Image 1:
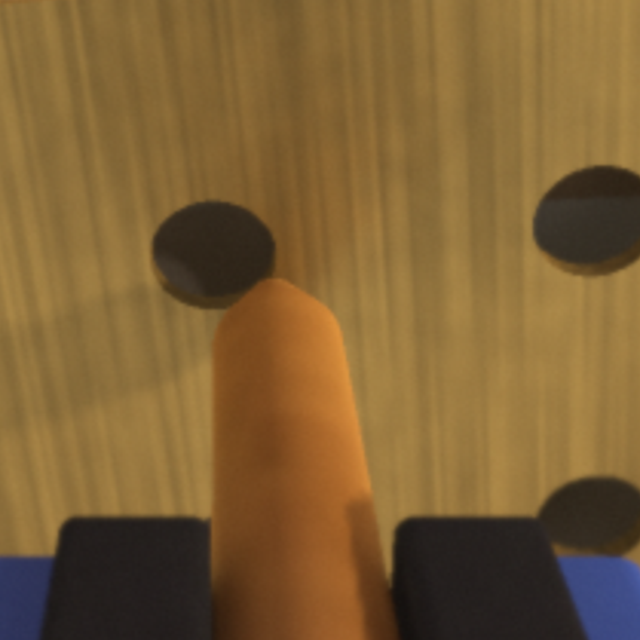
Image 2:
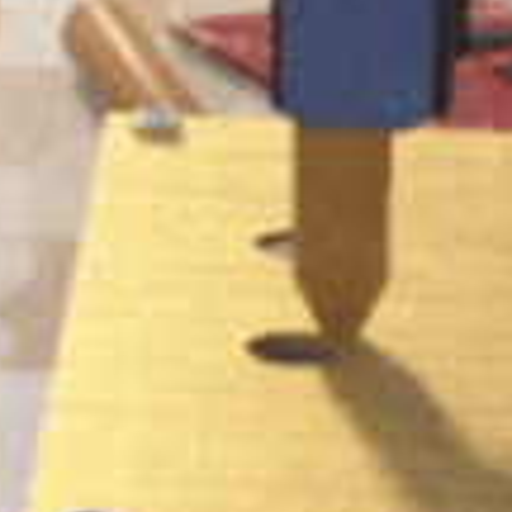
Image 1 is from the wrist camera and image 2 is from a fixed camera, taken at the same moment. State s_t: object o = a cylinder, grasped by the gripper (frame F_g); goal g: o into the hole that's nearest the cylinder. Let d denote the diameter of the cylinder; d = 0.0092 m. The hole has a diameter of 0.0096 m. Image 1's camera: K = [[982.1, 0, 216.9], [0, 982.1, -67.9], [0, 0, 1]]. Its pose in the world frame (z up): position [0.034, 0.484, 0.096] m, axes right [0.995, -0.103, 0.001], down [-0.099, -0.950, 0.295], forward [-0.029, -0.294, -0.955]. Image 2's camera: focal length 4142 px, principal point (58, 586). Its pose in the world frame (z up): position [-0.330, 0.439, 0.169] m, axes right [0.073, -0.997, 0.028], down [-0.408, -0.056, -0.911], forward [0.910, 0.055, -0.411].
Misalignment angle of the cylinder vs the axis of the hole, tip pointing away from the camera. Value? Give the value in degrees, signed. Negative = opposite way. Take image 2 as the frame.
0

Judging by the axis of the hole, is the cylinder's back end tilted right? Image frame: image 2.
No

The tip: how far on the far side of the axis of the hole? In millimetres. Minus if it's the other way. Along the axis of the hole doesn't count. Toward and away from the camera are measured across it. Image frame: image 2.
4.2

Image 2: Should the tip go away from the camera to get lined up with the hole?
No
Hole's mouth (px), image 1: (213, 256)
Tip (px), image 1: (273, 298)
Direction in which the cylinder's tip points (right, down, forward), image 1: [0.00, -0.25, 0.97]
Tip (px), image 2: (340, 333)
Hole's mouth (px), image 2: (296, 349)
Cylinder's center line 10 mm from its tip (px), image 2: (341, 231)
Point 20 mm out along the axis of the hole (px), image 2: (307, 142)
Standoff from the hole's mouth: 0.2 mm
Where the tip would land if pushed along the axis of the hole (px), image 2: (340, 335)
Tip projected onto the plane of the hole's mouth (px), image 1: (273, 296)
